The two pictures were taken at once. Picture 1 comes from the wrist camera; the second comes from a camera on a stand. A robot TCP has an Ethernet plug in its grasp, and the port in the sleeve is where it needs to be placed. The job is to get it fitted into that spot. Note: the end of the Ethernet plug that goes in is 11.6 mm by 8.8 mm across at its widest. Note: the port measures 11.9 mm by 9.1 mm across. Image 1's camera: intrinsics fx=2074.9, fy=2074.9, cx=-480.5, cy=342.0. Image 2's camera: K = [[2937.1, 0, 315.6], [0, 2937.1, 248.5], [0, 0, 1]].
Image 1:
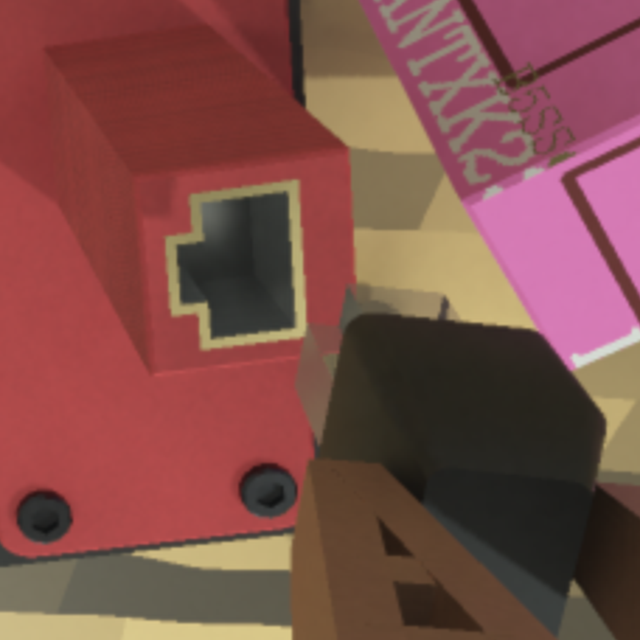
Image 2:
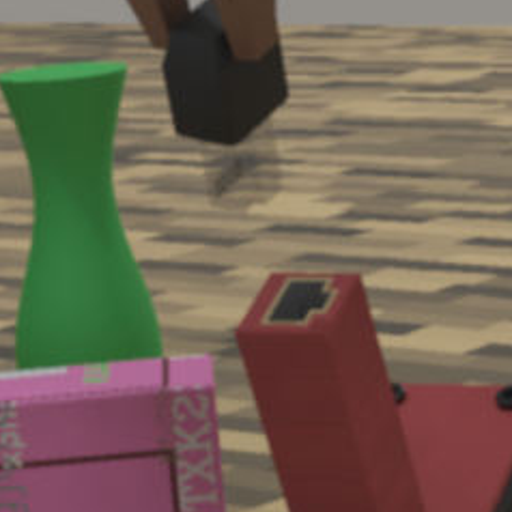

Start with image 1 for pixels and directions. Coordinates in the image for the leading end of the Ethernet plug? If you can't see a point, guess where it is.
[378, 362]
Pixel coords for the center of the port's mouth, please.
[248, 265]
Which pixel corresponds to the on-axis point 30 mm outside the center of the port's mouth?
[348, 393]
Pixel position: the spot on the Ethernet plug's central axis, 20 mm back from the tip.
[437, 472]
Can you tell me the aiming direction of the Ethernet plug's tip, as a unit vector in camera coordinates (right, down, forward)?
[0.19, -0.35, 0.92]
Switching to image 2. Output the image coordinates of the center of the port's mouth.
[297, 300]
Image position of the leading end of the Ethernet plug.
[246, 192]
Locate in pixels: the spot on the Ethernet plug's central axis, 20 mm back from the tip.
[228, 90]
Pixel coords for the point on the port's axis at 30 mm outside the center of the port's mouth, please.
[254, 151]
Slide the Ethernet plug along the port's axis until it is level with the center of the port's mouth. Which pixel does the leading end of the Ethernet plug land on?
[276, 295]
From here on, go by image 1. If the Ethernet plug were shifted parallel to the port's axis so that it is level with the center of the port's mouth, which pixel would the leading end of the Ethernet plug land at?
[305, 276]
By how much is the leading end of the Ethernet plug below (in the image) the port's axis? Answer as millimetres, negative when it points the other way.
0.8
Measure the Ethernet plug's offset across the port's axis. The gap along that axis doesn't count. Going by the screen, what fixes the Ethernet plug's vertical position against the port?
Bring it higher
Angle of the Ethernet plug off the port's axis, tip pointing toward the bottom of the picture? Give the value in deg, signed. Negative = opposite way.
-1
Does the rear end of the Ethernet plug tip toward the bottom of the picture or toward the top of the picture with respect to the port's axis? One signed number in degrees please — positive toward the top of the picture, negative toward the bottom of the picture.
-1
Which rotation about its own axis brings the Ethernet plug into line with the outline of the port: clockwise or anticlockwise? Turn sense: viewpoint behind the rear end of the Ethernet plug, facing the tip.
anticlockwise
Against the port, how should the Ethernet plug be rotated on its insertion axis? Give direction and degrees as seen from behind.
Anticlockwise 13°
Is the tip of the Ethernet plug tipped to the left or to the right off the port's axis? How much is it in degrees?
5° right
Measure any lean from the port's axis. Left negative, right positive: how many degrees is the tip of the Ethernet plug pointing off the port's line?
5°
